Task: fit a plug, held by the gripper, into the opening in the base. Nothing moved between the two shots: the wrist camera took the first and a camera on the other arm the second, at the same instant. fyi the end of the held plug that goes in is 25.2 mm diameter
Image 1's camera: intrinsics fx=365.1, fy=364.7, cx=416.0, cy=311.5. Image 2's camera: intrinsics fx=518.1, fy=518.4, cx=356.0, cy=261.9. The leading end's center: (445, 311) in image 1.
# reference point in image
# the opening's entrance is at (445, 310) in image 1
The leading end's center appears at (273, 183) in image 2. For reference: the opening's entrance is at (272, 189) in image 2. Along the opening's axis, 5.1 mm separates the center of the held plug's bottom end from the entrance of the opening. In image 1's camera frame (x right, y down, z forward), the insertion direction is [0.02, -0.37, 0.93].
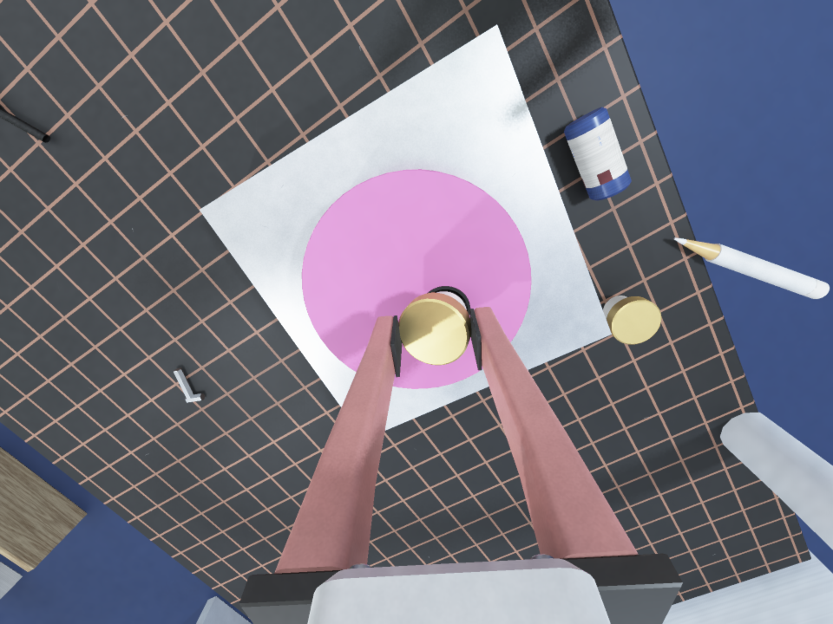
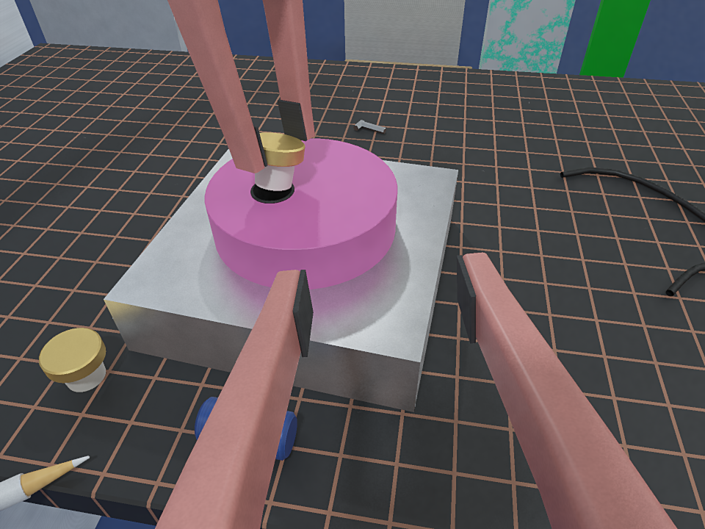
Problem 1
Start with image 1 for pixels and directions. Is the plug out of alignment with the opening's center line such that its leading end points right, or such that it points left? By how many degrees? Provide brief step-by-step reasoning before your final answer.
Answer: Leading end at (445, 311)
20 mm back along its center line: (436, 327)
If it were straight, that would be at (447, 326)
The difference has a component of 11.4 px left
At about 2.03 px/mm, that's 11.4 / 2.03 = 5.6 mm
Its back end leans asin(5.6 / 20) = 16° that way, so its leading end points right
=> 16° right
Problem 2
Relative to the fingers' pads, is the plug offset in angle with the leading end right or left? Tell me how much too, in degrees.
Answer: 16° right
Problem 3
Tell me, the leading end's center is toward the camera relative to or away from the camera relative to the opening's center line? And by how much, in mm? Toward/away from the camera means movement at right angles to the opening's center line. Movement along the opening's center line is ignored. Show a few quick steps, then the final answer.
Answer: Image 1: leading end at (445, 311), opening at (445, 310)
Image 2: leading end at (273, 183), opening at (272, 189)
Let g be the gap along the axis, d the offset away from image 1's camera, and s the offset to the right in image 1
s ≈ 0.1 mm
In image 1 it looks 0.5 mm out along the axis: 0.37 g + 0.93 d = 0.5
In image 2 it looks 3.6 mm out along the axis: 0.83 g + 0.39 d - 0.41 s = 3.6
Solving: g = 5.1 mm, d = -1.5 mm
=> 1.5 mm toward
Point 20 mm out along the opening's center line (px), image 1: (447, 325)
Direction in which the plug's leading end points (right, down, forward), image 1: [0.30, -0.38, 0.88]
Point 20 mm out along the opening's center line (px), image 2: (268, 162)
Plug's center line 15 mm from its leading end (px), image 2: (275, 161)
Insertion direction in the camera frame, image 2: [0.01, 0.73, 0.68]
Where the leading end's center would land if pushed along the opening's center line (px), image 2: (274, 190)
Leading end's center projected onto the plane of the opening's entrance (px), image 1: (444, 308)
